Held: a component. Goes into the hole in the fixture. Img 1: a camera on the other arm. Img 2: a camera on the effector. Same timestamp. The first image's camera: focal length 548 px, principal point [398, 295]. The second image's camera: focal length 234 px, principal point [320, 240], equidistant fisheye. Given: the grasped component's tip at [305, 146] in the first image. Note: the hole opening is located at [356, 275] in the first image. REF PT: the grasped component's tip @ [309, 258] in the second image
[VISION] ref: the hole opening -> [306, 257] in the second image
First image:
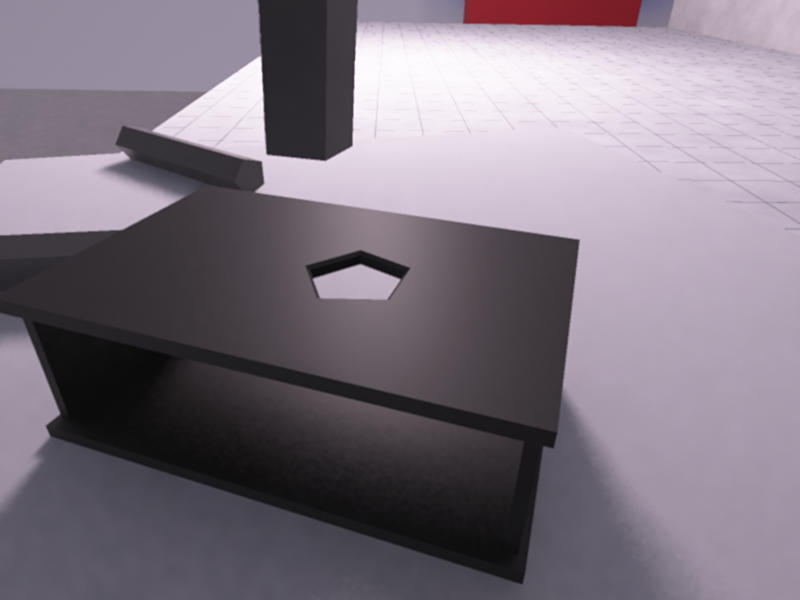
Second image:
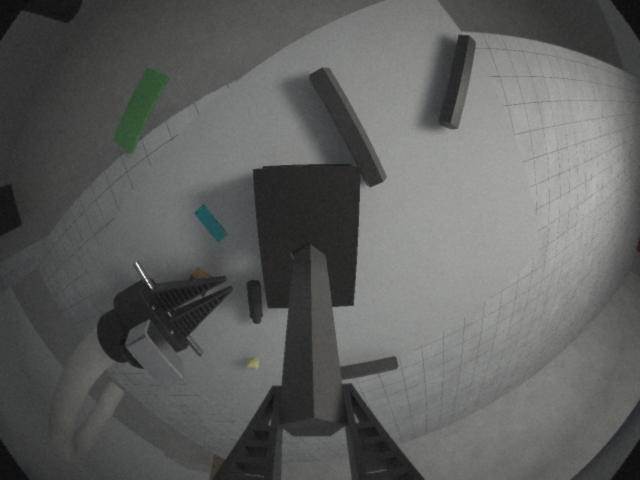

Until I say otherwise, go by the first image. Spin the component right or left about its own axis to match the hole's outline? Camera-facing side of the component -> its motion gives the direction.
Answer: Right

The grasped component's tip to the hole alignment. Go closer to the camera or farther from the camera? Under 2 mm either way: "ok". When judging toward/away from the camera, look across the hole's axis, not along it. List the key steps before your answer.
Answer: The first image: tip at [305, 146], hole at [356, 275]
The second image: tip at [309, 258], hole at [306, 257]
Let g be the gap along the axis, d the offset away from the first image's camera, and s the offset to the right in the first image
s ≈ -10.9 mm
In the first image it looks 30.3 mm out along the axis: 0.88 g + 0.48 d + 0.02 s = 30.3
In the second image it looks 1.9 mm across the axis (right is positive): 0.88 d + 0.47 s = 1.9
Solving: g = 30.3 mm, d = 8.0 mm
Answer: Closer

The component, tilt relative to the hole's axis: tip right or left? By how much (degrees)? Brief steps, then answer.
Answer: Tip at [305, 146]
20 mm back along its center line: [304, 53]
If it were straight, that would be at [298, 53]
The difference has a component of 5.4 px right
At about 4.72 px/mm, that's 5.4 / 4.72 = 1.1 mm
Its rear end leans asin(1.1 / 20) = 3° that way, so its tip points left
Answer: 3° left

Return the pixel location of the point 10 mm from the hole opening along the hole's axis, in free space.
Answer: [355, 238]

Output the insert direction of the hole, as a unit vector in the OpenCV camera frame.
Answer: [-0.02, 0.86, 0.51]

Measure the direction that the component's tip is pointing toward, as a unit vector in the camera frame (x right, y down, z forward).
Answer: [-0.08, 0.84, 0.53]

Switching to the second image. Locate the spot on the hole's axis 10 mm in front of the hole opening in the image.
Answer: [306, 262]

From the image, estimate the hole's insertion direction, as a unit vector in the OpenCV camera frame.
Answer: [-0.05, -0.36, 0.93]

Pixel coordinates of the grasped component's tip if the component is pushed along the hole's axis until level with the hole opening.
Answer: [309, 242]

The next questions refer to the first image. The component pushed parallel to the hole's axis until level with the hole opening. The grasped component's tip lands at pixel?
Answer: [313, 262]

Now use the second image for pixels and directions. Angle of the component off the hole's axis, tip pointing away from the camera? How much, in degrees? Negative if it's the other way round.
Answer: -4

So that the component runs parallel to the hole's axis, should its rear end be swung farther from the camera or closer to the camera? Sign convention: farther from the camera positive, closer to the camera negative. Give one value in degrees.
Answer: -4
